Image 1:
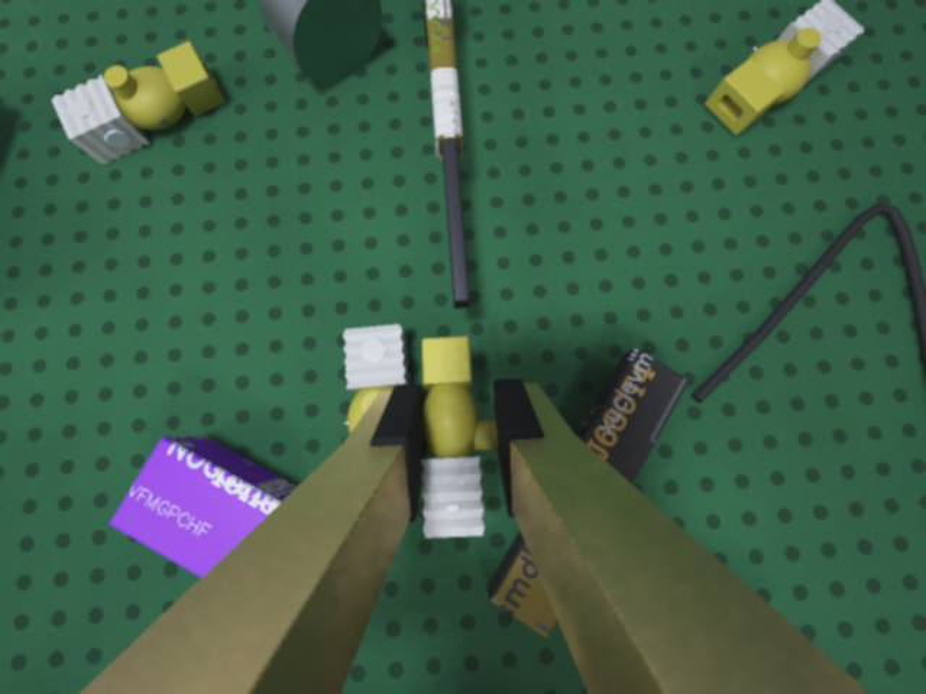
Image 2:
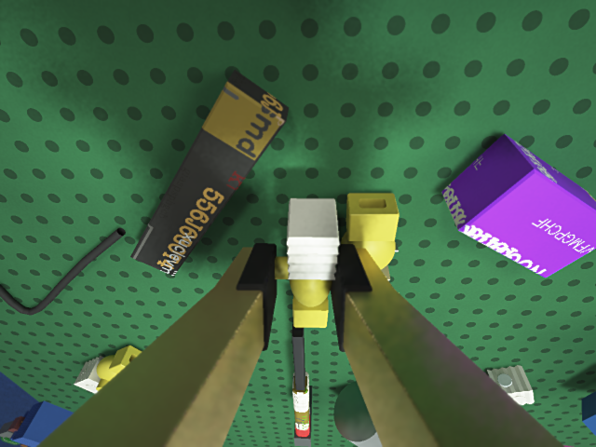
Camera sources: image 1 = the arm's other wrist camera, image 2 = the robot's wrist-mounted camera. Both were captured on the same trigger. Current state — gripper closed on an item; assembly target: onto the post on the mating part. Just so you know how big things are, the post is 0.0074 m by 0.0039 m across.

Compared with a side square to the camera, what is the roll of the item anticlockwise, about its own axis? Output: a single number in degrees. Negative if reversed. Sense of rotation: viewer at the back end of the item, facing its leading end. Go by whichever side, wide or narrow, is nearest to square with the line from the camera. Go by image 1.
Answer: 3
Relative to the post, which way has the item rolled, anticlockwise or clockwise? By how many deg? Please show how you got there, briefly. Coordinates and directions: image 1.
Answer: Across its leading end, its midline runs from (425,346) to (469,343)
Matched to the post, that would run from (424,345) to (469,343)
So it's rolled about 2° anticlockwise
Answer: anticlockwise, 2 deg
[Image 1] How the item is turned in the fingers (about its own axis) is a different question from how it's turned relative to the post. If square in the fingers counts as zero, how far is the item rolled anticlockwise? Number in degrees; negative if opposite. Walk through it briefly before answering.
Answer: Across its leading end, its midline runs from (425,346) to (469,343)
Square in the fingers, that would run from (425,346) to (469,343)
So it's rolled about 0°
Answer: 0
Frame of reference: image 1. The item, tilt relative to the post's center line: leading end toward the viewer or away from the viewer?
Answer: away
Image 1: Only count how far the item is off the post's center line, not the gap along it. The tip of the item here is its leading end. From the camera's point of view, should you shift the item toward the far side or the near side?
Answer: The near side
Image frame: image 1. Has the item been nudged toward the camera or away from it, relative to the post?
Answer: Away from it
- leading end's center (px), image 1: (447,344)
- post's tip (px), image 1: (461,304)
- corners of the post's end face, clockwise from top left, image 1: (453,300), (470,299), (469,307), (453,308)
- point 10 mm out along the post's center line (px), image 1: (464,344)
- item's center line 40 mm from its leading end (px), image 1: (454,515)
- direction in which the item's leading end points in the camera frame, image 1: [-0.05, -0.97, 0.23]
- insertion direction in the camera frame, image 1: [-0.07, -0.98, 0.16]
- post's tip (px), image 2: (297,327)
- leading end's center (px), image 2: (309,308)
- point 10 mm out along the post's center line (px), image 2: (297,311)
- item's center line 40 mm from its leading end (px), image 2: (312,226)
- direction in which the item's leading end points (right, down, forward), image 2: [0.01, 0.71, 0.70]
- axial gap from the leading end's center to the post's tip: 9.6 mm
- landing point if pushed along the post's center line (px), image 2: (310,324)
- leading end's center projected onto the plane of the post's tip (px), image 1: (444,307)
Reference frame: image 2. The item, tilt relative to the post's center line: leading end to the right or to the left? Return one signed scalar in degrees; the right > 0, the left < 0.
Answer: -1
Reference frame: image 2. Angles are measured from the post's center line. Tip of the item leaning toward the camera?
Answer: No
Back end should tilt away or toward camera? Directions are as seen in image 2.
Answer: away
